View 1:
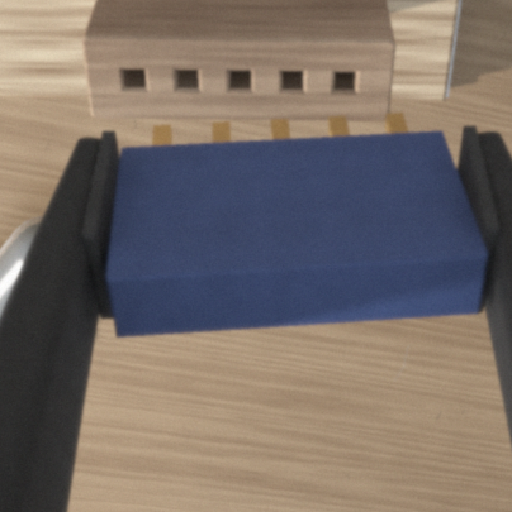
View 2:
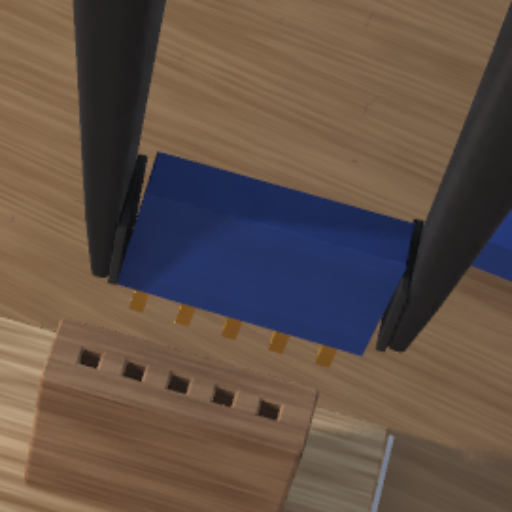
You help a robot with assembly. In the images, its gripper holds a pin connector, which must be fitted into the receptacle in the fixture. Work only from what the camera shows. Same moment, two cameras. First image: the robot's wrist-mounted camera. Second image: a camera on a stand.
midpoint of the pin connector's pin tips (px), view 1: (279, 126)
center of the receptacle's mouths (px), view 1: (240, 81)
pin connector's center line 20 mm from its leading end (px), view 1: (290, 216)
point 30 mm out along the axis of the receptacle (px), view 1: (233, 201)
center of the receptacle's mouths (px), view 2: (179, 382)
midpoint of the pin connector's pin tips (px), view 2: (229, 332)
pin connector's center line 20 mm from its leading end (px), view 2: (258, 262)
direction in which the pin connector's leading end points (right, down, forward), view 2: [-0.03, 0.58, 0.81]
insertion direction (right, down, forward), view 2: [0.03, 0.60, 0.80]
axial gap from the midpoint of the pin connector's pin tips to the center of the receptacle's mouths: 0.015 m
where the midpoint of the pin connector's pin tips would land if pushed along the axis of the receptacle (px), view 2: (215, 384)
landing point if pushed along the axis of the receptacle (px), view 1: (279, 70)
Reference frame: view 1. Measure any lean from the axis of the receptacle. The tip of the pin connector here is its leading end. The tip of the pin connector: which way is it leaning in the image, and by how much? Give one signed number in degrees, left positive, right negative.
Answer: 4°
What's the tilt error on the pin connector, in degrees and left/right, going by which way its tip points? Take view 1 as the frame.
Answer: 4° left
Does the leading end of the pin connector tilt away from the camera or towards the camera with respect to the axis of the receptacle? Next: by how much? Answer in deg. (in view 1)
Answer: 0°
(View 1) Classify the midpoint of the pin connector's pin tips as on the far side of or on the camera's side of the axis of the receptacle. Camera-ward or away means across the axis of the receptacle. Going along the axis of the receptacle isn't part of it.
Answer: camera's side
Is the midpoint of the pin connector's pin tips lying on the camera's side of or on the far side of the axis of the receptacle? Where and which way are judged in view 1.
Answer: camera's side
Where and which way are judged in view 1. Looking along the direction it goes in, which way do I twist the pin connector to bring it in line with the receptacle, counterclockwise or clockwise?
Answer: Twist it 2° clockwise.
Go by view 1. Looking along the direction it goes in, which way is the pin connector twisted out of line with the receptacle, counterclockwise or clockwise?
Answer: It's twisted 2° counterclockwise out of line.
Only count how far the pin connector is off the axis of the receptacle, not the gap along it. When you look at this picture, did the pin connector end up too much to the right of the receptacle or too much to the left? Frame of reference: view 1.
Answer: right
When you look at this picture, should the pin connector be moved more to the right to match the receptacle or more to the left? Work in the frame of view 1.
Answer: left
